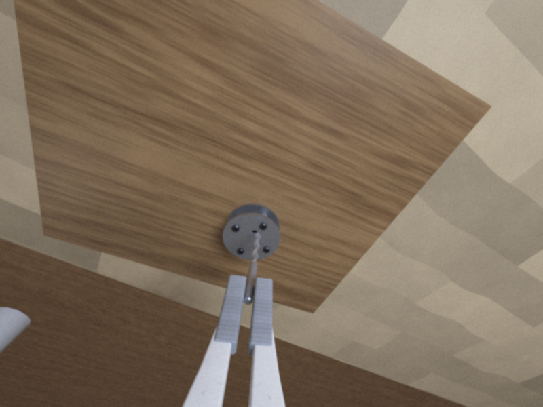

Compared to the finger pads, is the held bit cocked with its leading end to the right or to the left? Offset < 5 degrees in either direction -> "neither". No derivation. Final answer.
neither

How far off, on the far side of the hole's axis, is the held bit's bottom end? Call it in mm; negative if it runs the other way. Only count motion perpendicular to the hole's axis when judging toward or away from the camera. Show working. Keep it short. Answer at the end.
Leading end at x=258, y=234, hole at x=254, y=232
Gap along the axis ≈ 9.6 mm
Pushed straight in, it lands at x=259, y=227
Its miss has a component of 5.4 px nearer to the camera
Scale that way ≈ 0.97 px/mm
Offset = 5.4 / 0.97 = 5.6 mm
Answer: -5.6

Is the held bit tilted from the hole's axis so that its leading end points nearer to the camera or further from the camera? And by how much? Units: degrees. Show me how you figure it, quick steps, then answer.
If it were straight, the held bit would be seen about 37° from end-on
It's seen about 32° from end-on
Its rear end leans 37 - 32 = 5° nearer to the camera, so its leading end points further from the camera
Answer: Further, 5 degrees

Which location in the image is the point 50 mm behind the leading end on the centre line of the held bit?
x=251, y=280

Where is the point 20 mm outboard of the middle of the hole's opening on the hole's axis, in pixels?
x=252, y=248

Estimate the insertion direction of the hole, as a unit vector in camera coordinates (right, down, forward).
[0.01, -0.48, 0.88]

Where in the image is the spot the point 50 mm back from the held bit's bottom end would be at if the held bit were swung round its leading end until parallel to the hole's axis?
x=252, y=287
